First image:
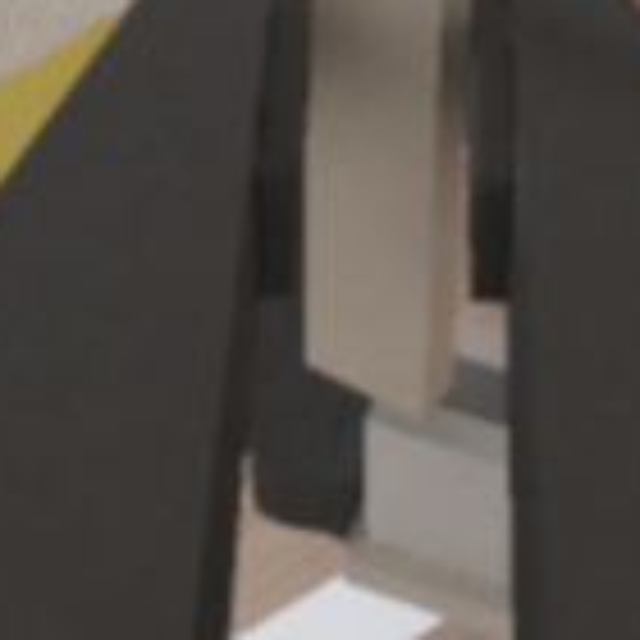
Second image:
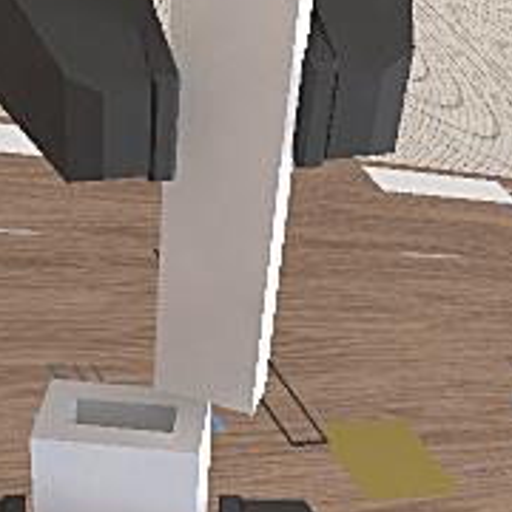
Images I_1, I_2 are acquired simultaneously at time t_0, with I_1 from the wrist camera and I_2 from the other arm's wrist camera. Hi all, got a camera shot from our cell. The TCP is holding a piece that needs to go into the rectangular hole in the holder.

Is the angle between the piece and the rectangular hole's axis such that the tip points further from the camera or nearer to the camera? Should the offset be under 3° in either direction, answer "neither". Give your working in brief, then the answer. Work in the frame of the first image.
If it were straight, the piece would be seen about 31° from end-on
It's seen about 40° from end-on
Its tail end leans 40 - 31 = 9° further from the camera, so its tip points nearer to the camera
Answer: Nearer
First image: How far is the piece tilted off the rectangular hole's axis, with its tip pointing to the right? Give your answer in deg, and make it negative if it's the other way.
0
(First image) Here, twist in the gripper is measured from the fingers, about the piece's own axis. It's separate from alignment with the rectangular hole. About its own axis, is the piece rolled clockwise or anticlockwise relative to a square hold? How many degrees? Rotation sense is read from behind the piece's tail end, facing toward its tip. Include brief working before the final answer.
Across its tip, its midline runs from (321, 344) to (438, 403)
Square in the fingers, that would run from (309, 372) to (447, 375)
So it's rolled about 31° clockwise
Answer: 31° clockwise
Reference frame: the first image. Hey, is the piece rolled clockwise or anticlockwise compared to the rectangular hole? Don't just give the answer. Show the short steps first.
Across its tip, its midline runs from (321, 344) to (438, 403)
Matched to the rectangular hole, that would run from (314, 354) to (444, 393)
So it's rolled about 12° clockwise
Answer: Clockwise
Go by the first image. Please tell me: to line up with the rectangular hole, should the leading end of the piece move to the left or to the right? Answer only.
Right
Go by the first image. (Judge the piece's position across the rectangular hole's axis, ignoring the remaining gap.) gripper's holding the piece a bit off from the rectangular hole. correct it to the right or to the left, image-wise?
to the right
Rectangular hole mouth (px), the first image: (495, 395)
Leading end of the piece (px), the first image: (378, 373)
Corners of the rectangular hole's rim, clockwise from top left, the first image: (438, 348), (572, 391), (554, 444), (418, 398)
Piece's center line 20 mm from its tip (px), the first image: (383, 169)
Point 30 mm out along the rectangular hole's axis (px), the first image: (513, 143)
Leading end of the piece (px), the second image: (209, 387)
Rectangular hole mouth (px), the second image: (122, 414)
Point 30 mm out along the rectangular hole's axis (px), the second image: (121, 122)
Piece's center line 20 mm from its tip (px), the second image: (223, 220)
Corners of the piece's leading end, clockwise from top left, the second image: (167, 361), (264, 387), (252, 414), (153, 387)
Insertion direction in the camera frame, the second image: [0.00, 0.82, 0.57]
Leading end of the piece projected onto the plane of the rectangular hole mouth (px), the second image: (208, 407)
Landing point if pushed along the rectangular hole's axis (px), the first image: (378, 390)
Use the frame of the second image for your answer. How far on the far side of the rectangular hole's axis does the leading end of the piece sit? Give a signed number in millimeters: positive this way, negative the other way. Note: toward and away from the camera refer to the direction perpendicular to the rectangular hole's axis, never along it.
1.5
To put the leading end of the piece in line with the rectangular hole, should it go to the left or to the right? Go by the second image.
Left
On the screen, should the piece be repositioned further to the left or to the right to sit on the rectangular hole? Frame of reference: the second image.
It should be repositioned further to the left.
